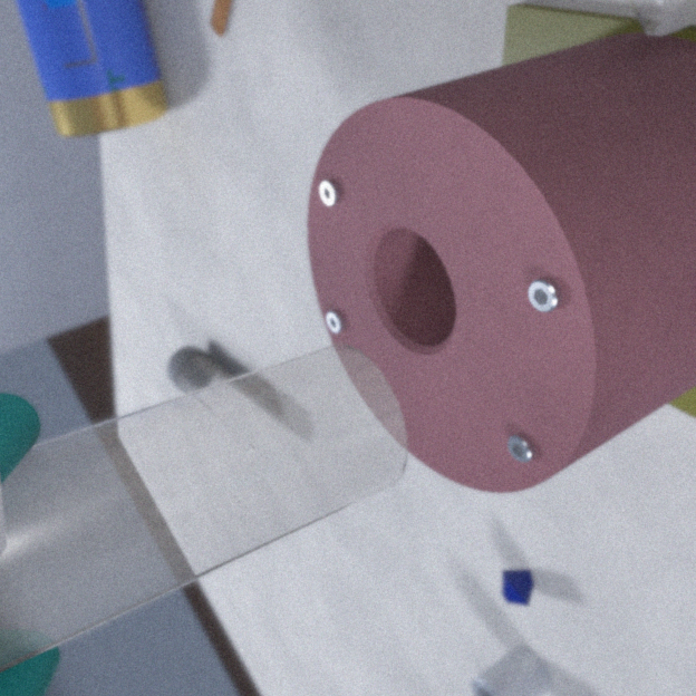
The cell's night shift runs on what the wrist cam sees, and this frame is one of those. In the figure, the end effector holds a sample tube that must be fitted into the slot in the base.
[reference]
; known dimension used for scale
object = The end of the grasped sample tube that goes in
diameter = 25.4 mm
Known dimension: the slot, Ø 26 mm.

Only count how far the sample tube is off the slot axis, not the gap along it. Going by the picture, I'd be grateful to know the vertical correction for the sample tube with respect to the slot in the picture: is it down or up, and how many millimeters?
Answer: Up, 17.4 mm

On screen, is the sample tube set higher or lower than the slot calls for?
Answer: lower

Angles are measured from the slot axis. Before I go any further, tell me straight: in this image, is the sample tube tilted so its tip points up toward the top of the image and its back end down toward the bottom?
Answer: No

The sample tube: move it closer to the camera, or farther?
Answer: Farther

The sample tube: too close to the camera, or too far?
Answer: Too close

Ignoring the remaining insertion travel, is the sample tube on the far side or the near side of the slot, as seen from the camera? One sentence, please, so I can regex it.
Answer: It is on the near side.

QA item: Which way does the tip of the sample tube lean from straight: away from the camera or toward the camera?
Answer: The tip leans 3° away from the camera.
